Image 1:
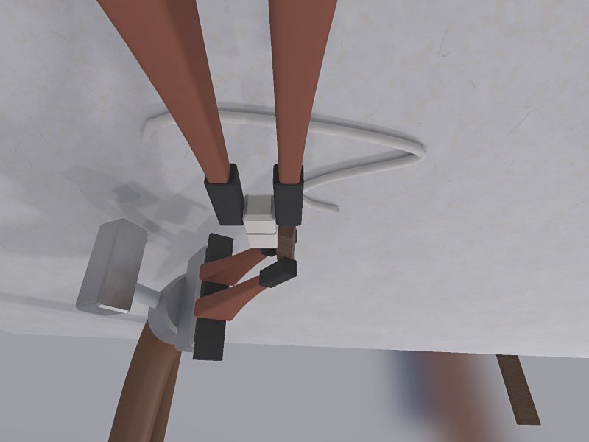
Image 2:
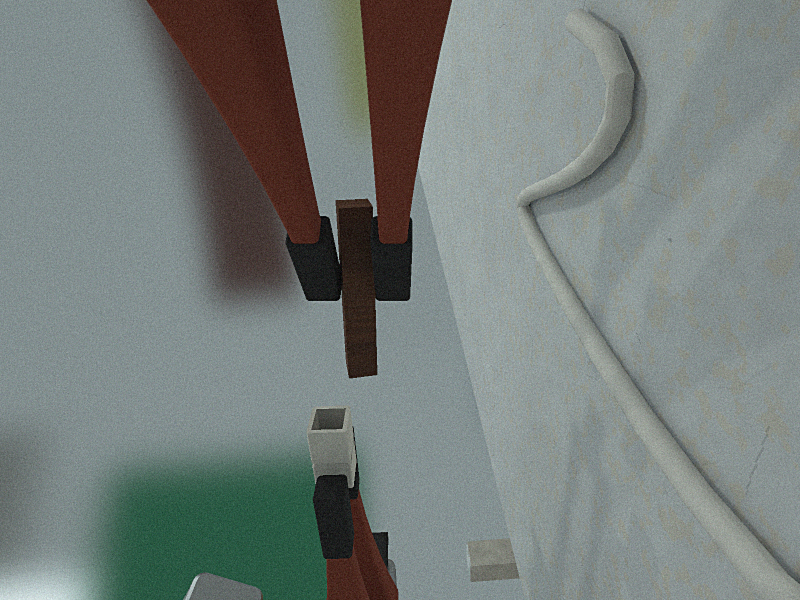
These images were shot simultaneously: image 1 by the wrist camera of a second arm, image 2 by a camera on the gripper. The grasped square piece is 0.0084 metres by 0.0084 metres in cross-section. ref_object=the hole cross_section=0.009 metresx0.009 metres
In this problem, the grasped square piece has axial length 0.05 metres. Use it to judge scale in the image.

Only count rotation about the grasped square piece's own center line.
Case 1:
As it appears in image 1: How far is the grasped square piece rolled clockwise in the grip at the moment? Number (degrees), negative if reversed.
12
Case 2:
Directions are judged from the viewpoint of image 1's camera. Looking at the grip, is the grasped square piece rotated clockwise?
yes
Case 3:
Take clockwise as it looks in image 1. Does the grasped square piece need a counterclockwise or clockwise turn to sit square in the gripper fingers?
counterclockwise
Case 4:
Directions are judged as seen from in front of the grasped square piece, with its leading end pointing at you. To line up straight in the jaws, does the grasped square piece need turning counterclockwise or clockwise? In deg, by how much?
12 degrees counterclockwise
